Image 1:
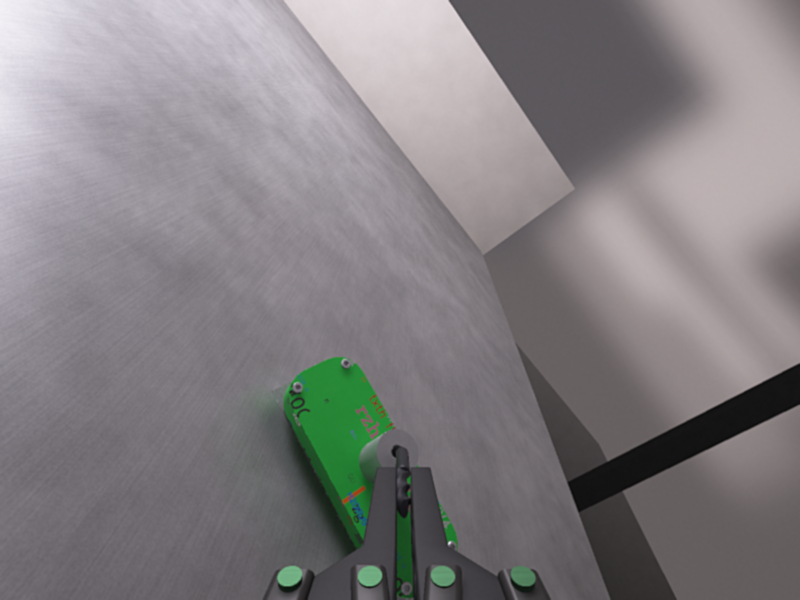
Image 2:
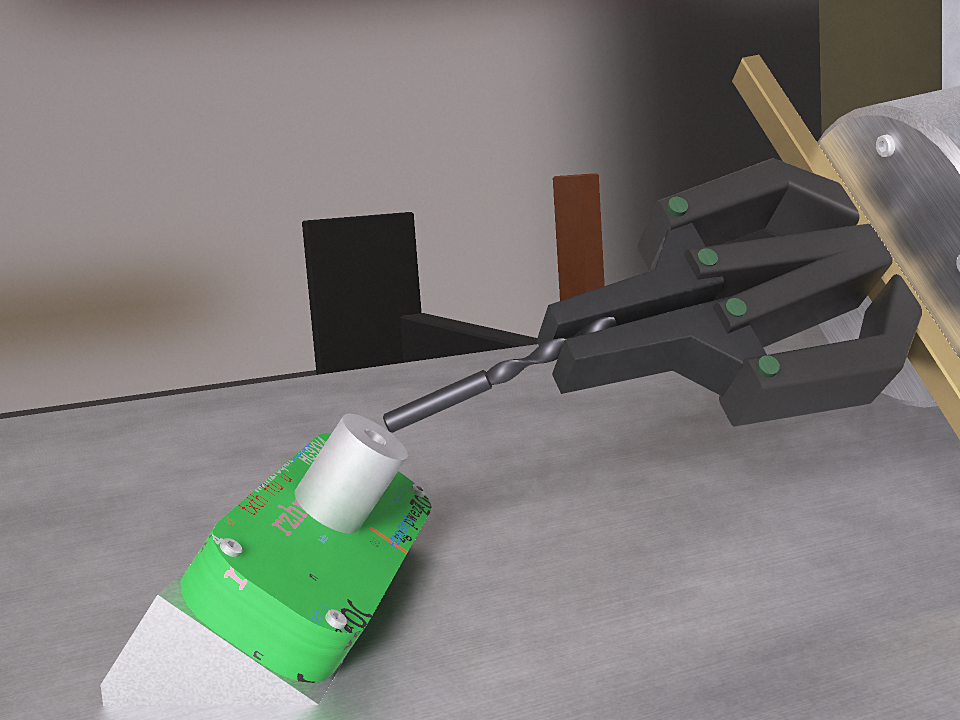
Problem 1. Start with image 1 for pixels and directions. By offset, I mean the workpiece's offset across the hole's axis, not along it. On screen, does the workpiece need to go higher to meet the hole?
Yes
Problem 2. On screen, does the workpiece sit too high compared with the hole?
No
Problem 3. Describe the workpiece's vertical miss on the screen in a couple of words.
Too far down
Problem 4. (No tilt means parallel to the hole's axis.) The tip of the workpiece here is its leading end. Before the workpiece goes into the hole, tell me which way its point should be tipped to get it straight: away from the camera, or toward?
Toward
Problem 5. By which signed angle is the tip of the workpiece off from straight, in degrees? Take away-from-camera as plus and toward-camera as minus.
+31°
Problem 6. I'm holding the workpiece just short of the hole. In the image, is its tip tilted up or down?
Up
